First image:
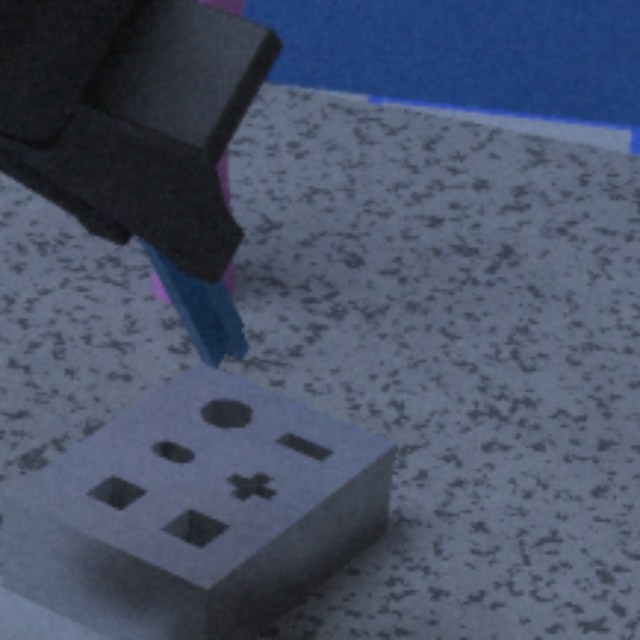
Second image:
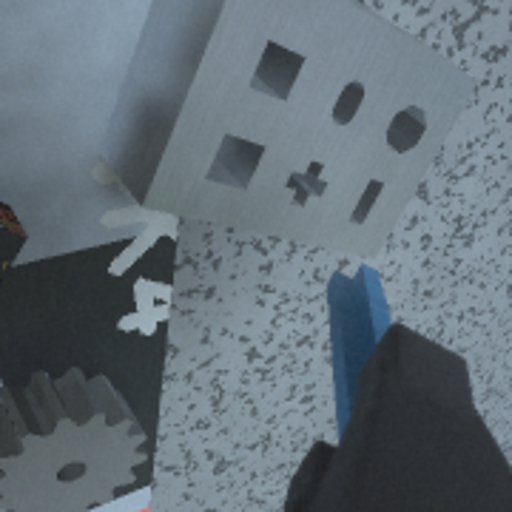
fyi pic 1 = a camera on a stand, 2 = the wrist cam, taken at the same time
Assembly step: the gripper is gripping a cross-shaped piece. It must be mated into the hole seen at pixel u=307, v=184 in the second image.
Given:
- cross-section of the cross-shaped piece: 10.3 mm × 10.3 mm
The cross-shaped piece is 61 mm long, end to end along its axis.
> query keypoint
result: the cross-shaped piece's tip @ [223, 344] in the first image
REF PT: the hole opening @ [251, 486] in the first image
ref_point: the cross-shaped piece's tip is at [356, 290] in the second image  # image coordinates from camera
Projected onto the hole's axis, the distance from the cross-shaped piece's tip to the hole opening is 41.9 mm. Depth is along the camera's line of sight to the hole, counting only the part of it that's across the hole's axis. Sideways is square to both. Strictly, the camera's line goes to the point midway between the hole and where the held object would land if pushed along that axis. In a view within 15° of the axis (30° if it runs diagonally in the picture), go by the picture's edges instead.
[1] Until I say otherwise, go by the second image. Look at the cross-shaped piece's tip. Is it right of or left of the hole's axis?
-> Left

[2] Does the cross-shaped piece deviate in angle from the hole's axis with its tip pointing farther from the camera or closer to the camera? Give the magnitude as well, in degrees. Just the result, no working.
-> Farther, 31 deg

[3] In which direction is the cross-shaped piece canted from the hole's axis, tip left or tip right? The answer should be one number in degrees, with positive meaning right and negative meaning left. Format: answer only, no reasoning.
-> 14

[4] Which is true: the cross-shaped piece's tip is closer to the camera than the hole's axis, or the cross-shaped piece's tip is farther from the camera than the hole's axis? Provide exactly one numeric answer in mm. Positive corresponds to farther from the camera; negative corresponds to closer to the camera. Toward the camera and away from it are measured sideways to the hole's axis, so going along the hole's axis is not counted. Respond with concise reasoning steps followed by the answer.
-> The second image: tip at [356, 290], hole at [307, 184]
The first image: tip at [223, 344], hole at [251, 486]
Let g be the gap along the axis, d the offset away from the second image's camera, and s the offset to the right in the second image
s ≈ -7.7 mm
In the second image it looks 18.6 mm out along the axis: 0.7 g + 0.72 d + 0.02 s = 18.6
In the first image it looks -7.4 mm across the axis (right is positive): 0.82 d - 0.57 s = -7.4
Solving: g = 41.6 mm, d = -14.4 mm
So: -14.4

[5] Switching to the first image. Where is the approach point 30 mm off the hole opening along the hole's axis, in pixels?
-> [261, 360]

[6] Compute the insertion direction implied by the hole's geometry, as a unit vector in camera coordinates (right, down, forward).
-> [-0.05, 0.80, 0.60]

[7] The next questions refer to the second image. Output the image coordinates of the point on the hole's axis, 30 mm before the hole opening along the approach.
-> [382, 259]

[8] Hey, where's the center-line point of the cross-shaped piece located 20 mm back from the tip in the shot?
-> [364, 345]

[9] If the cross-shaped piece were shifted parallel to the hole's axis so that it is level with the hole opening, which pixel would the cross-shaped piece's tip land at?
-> [246, 173]

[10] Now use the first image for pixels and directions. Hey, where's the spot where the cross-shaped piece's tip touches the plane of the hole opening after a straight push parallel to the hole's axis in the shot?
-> [211, 523]

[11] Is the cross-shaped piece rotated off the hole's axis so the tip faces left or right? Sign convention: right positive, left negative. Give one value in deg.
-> 16

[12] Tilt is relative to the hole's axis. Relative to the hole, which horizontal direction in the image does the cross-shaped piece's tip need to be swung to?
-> Left

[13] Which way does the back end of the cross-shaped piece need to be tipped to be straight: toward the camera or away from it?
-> The back end needs to be tipped away from the camera.

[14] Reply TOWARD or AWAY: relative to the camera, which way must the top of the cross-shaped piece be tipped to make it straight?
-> AWAY
